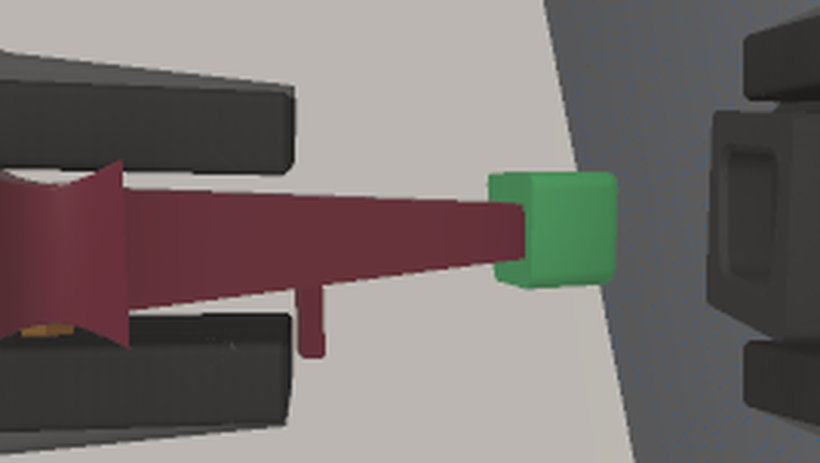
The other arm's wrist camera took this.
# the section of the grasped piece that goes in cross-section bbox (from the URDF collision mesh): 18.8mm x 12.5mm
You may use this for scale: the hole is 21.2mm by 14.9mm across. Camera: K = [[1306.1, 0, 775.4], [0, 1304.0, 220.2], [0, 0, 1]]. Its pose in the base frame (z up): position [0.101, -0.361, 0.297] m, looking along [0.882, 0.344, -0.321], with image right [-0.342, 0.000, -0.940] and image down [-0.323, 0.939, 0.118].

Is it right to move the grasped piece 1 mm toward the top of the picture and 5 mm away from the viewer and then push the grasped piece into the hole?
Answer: No. That move goes the wrong way. Tilt the grasped piece's rear end 3° toward the top of the picture and 8° away from the viewer, pivoting on its tip. Roll it 3° clockwise, as seen from its rear end. Shift the grasped piece 1 mm toward the top of the picture and 5 mm toward the viewer. Then guide it straight in.

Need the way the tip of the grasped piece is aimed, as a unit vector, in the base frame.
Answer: [0.10, 0.12, -0.99]

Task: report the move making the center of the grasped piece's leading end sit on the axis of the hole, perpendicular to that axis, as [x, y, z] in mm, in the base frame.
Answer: [-4.7, -2.9, -0.1]

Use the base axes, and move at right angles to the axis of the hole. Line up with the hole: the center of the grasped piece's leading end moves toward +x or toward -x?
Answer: -x

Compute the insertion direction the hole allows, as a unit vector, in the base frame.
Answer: [-0.05, 0.12, -0.99]

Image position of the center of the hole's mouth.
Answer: (744, 217)

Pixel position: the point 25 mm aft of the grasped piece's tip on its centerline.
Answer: (365, 235)

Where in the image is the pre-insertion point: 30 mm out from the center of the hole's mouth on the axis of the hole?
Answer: (476, 213)

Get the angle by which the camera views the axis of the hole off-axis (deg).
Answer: 73

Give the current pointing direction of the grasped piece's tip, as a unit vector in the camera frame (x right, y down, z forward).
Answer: [0.89, -0.04, 0.45]

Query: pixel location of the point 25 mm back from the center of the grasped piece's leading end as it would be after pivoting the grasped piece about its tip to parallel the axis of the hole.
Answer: (361, 222)

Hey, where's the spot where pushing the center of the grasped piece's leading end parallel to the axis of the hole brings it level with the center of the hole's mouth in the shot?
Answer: (731, 227)
